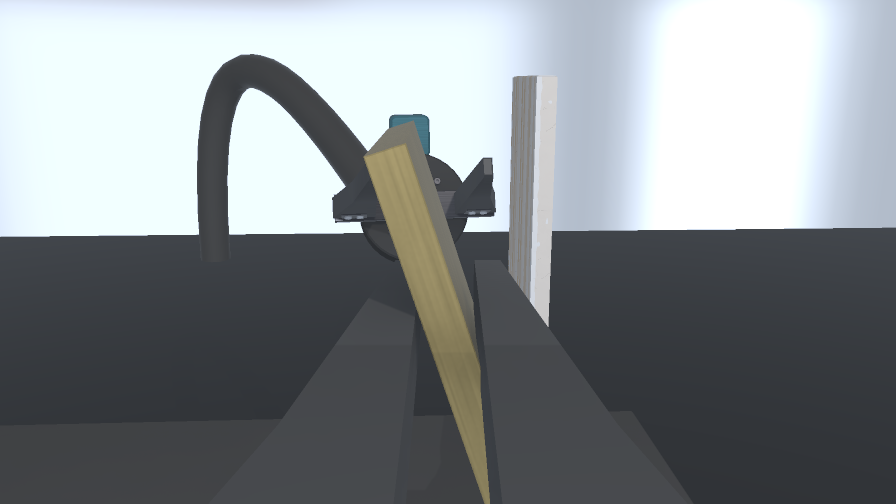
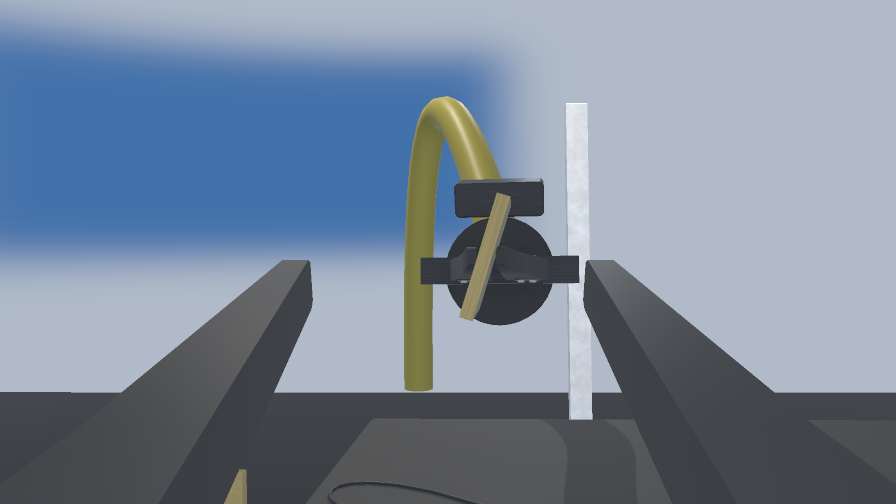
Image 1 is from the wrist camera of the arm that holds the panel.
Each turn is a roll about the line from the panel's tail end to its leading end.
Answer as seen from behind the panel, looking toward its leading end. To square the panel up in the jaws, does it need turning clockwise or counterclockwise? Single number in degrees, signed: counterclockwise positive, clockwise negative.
-18
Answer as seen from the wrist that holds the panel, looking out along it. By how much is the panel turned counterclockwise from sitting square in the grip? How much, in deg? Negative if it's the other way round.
18
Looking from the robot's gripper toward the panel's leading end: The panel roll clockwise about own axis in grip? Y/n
No
